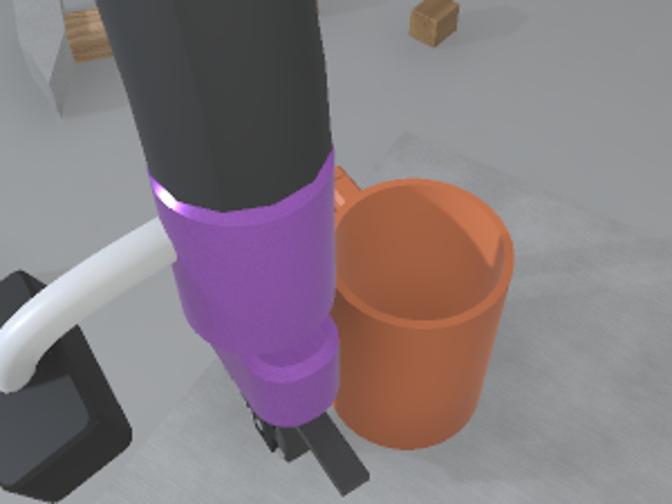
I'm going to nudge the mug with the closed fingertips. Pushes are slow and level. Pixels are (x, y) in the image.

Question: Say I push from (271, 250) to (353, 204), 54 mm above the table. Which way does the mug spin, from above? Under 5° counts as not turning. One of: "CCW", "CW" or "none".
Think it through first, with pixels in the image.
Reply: In the image, it goes mostly right.
The center of mass is at (400, 316). Projected to the push's height, it's at (401, 300).
The push's line passes above the center of mass.
Pushing right, above the center of mass, turns it clockwise.
Answer: CW
